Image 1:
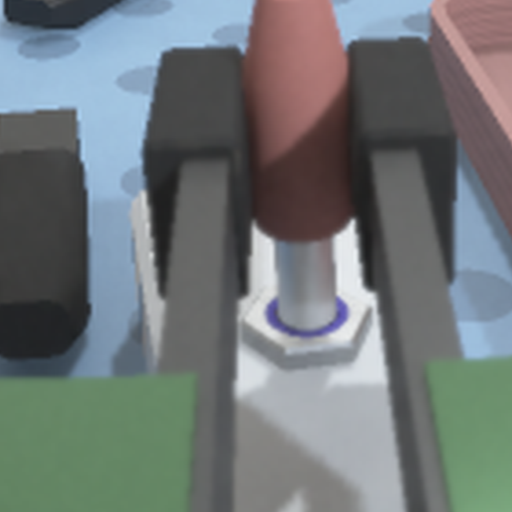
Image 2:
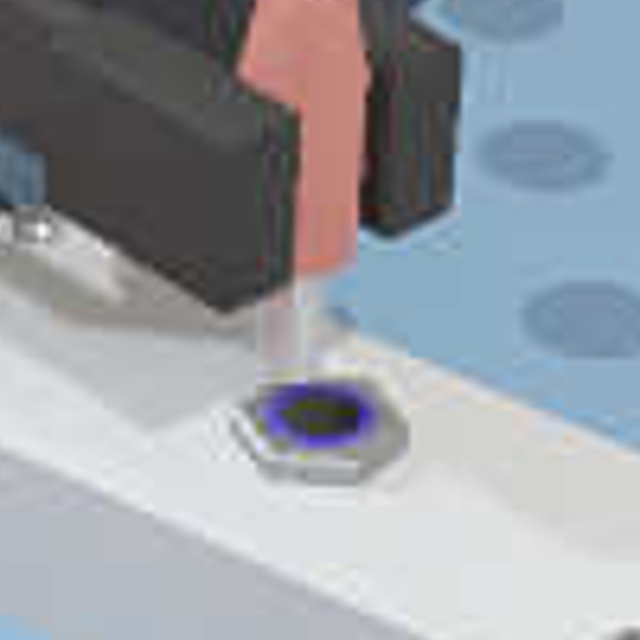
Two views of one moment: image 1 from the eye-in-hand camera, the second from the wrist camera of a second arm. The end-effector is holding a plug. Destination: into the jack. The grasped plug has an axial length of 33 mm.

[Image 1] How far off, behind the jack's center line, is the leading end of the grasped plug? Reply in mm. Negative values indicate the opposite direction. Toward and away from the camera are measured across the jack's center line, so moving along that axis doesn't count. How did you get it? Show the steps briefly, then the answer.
Image 1: tip at [308, 319], jack at [306, 312]
Image 2: tip at [286, 373], jack at [321, 415]
Let g be the gap along the axis, d the offset away from image 1's camera, and s the offset to the right in image 1
s ≈ 0.1 mm
In image 1 it looks -0.6 mm out along the axis: 0.82 g + 0.57 d = -0.6
In image 2 it looks 3.0 mm out along the axis: 0.82 g - 0.41 d - 0.4 s = 3.0
Solving: g = 1.9 mm, d = -3.7 mm
=> -3.7
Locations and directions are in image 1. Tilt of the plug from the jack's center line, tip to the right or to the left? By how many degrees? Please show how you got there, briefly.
Tip at [308, 319]
30 mm back along its center line: [292, 15]
If it were straight, that would be at [306, 15]
The difference has a component of 13.7 px to the left
At about 12.25 px/mm, that's 13.7 / 12.25 = 1.1 mm
Its top leans asin(1.1 / 30) = 2° that way, so its tip points to the right
=> 2 degrees right
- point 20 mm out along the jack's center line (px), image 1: [305, 125]
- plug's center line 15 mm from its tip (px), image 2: [296, 197]
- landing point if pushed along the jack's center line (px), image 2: [285, 393]
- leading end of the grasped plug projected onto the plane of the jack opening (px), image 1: [308, 335]
